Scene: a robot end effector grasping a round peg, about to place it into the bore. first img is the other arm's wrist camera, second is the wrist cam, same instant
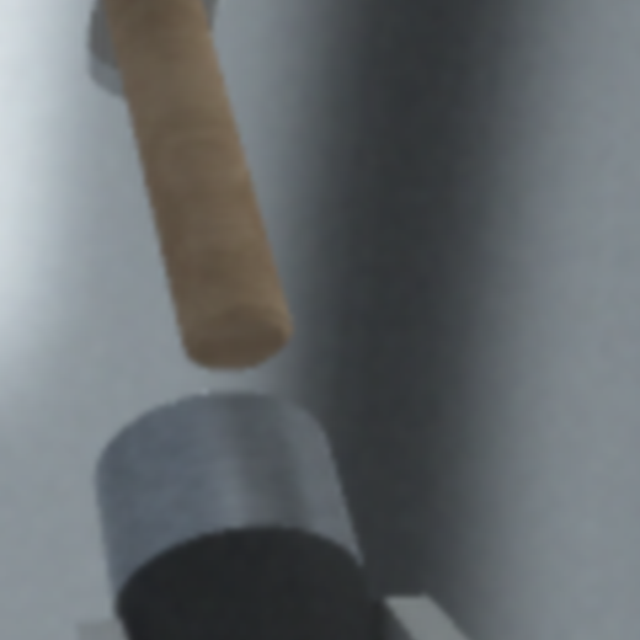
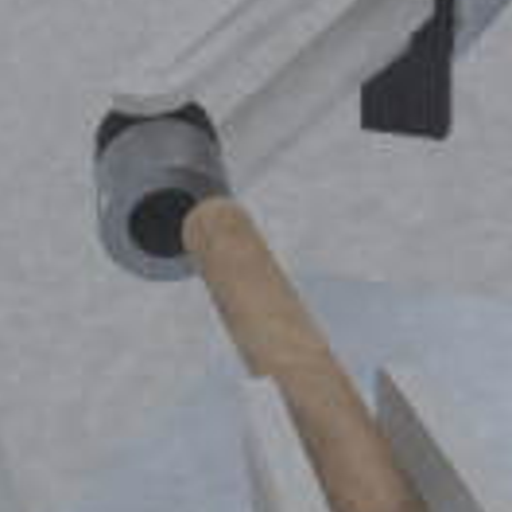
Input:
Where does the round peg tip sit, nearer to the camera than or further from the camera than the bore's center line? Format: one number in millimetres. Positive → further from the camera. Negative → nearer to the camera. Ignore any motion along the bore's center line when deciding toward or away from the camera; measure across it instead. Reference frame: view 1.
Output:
-4.8
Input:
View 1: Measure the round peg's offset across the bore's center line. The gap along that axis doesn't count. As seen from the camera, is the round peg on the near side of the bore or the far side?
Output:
near
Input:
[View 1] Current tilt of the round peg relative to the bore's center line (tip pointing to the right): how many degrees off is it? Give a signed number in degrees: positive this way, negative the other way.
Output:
1
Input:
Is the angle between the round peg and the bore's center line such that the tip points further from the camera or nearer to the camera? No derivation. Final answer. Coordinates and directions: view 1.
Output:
Further
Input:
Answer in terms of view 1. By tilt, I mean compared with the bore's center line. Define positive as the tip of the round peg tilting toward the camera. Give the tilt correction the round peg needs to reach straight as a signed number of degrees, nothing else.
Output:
10
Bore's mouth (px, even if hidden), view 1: (209, 467)
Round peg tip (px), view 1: (239, 346)
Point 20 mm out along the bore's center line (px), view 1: (172, 294)
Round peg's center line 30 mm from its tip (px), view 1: (171, 76)
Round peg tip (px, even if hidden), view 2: (213, 225)
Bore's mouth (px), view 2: (167, 224)
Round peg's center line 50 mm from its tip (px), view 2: (364, 497)
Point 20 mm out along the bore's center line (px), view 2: (179, 304)
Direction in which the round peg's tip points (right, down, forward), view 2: [-0.15, -0.49, 0.86]
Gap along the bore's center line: 7.7 mm
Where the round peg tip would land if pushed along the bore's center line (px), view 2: (207, 197)
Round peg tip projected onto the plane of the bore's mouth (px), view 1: (257, 417)
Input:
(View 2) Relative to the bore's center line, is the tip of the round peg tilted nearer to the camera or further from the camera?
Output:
Nearer
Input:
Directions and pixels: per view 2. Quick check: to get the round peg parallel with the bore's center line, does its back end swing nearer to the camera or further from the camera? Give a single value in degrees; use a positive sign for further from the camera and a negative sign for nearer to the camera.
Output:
-3
